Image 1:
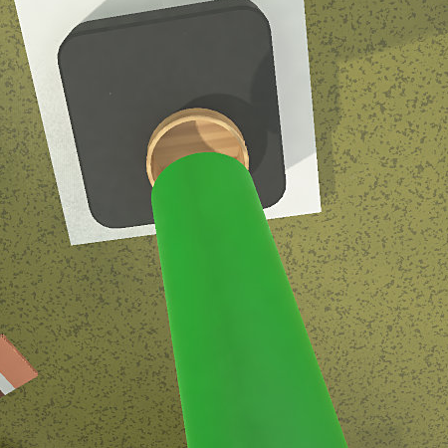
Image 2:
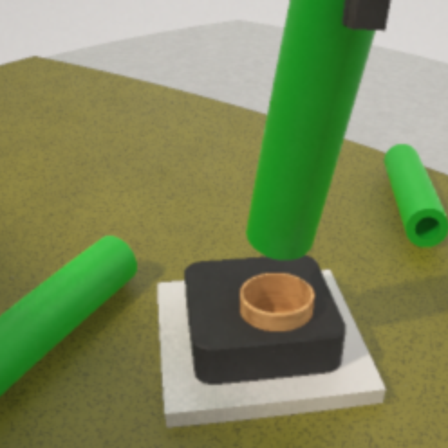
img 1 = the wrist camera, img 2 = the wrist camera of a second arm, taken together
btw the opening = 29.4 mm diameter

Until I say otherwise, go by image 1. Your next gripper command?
Swing the held tube's tail end 5° left and 16° to the near side, pivoting on its tip. Move the held tube 1 mm left and 2 mm to the far side. Then guide it straight in.
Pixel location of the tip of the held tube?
(202, 194)
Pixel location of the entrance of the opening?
(197, 165)
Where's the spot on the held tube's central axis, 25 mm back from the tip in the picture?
(218, 258)
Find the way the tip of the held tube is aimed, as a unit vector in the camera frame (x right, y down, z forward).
[-0.09, -0.58, 0.81]
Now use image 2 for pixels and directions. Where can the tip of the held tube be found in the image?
(280, 235)
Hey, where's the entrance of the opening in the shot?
(277, 292)
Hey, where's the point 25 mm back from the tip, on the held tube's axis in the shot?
(290, 188)
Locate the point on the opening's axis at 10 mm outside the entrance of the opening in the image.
(277, 273)
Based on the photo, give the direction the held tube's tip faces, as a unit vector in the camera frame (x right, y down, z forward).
[-0.18, 0.61, 0.77]
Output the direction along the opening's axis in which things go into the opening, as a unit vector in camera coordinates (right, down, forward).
[-0.05, 0.79, 0.61]
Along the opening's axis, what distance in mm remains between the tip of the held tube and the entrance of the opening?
27 mm
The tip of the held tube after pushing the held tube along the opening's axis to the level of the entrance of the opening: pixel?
(277, 290)
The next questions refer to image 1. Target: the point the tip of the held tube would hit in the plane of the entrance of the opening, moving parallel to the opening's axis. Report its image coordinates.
(198, 158)
